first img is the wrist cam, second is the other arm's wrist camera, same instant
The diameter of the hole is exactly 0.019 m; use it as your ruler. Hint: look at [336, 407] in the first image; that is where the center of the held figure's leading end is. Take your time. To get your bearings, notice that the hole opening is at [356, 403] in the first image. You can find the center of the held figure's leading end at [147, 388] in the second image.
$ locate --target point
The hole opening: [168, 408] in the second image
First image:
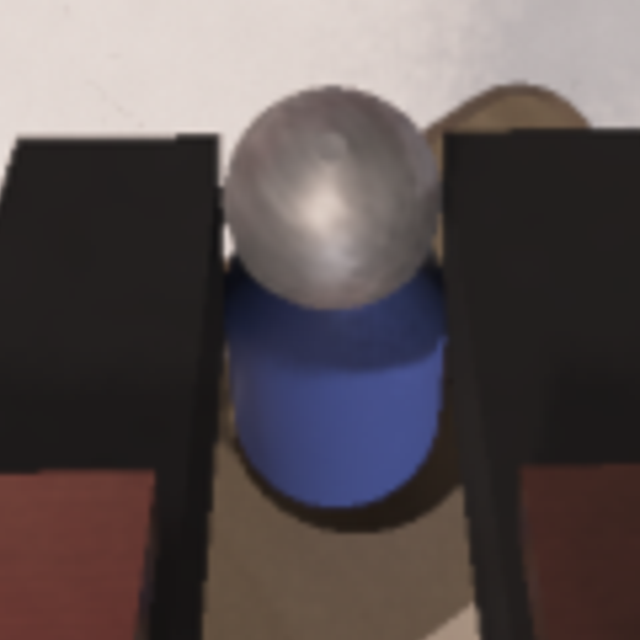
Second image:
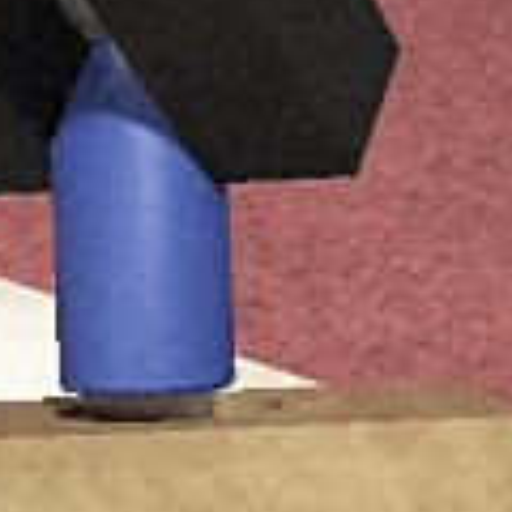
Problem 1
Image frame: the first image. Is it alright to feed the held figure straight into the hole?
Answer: Yes. It's lined up and straight, so push it straight in.
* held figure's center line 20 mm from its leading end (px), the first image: [334, 295]
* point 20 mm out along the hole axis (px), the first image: [356, 292]
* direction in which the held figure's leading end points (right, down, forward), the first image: [0.02, 0.60, 0.80]
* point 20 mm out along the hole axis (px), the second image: [159, 166]
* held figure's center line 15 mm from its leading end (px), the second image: [140, 206]
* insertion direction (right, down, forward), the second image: [0.04, 1.00, -0.05]
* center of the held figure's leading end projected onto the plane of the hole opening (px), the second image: [148, 409]
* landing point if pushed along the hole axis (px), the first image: [336, 415]
